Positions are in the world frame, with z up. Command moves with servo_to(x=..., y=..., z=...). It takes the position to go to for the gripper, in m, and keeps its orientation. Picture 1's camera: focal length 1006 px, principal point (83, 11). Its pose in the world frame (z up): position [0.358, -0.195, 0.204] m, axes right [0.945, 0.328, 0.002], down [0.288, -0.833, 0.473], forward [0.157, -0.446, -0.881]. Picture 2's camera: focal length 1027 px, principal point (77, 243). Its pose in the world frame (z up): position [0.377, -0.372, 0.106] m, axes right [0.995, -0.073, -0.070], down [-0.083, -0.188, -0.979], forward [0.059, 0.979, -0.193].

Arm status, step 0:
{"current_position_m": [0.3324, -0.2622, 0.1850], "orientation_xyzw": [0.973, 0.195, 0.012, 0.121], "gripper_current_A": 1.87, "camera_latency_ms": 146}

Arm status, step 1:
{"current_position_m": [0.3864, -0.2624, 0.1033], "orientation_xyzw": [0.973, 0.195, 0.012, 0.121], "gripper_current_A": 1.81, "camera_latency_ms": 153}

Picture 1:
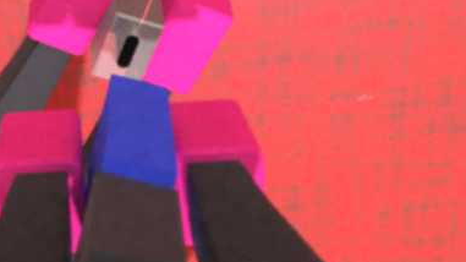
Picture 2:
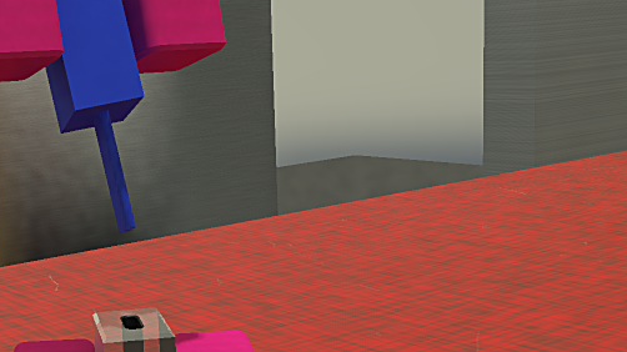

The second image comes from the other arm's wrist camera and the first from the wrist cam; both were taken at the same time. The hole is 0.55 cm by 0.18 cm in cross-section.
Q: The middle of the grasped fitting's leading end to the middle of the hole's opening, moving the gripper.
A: servo_to(x=0.3864, y=-0.2612, z=0.0929)
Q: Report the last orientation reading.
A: [0.973, 0.195, 0.012, 0.121]
